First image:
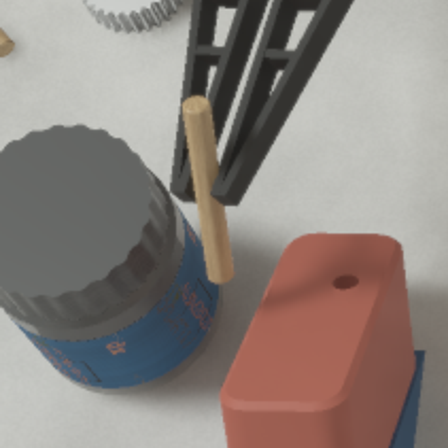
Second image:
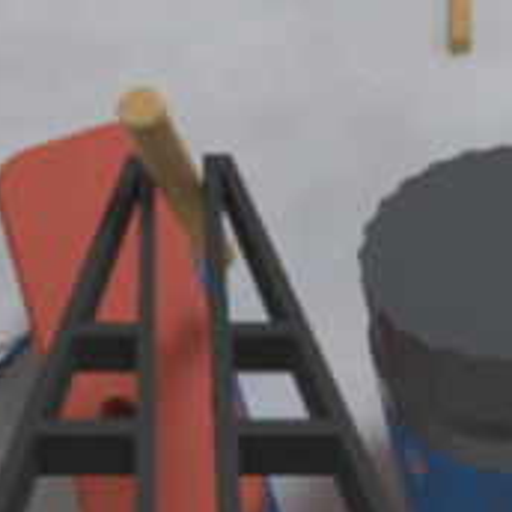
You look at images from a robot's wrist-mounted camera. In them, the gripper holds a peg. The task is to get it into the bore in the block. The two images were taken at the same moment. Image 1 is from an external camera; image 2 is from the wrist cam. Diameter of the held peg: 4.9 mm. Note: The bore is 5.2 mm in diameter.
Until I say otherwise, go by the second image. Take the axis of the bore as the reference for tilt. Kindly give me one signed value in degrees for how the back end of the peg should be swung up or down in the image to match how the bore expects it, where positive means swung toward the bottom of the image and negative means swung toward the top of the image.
+9°

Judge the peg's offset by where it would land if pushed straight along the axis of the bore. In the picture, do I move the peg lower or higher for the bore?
Move it lower in the picture.

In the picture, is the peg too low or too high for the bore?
It's too high in the picture.

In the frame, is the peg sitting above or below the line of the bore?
Above

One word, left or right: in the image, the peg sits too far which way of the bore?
right

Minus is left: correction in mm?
-14.6 mm

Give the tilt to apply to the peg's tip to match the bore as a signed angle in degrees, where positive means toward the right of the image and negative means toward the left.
-7°

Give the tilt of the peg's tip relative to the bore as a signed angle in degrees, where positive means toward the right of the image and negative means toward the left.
+7°
